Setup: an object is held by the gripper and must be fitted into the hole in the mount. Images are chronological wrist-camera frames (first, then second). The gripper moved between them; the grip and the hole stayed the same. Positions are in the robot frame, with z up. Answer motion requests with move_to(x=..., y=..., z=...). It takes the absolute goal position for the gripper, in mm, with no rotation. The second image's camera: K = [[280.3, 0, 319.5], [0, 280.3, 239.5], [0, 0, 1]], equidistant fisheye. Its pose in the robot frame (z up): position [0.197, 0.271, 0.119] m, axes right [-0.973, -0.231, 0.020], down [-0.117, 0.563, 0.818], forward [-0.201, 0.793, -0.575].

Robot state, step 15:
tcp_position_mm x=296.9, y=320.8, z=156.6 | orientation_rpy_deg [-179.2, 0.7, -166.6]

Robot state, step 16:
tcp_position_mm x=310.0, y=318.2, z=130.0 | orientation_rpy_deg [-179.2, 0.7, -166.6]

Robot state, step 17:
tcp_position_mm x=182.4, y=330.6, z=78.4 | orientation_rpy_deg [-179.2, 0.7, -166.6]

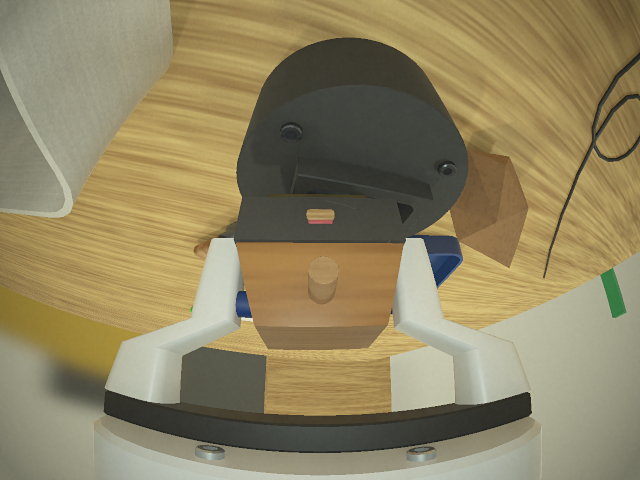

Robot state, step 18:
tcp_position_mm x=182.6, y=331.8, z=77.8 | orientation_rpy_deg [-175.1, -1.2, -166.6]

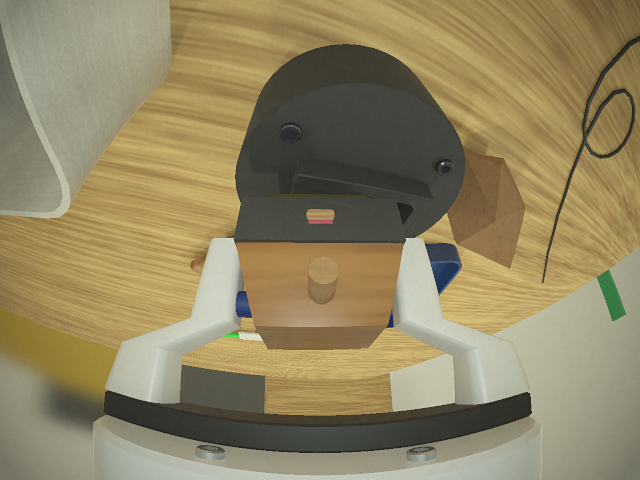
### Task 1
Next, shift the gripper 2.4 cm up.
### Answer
move_to(x=182.6, y=331.8, z=101.8)
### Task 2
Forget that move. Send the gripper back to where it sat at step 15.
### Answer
move_to(x=296.9, y=320.8, z=156.6)
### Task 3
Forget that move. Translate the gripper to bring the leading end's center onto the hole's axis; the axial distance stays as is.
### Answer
move_to(x=169.2, y=332.3, z=77.8)
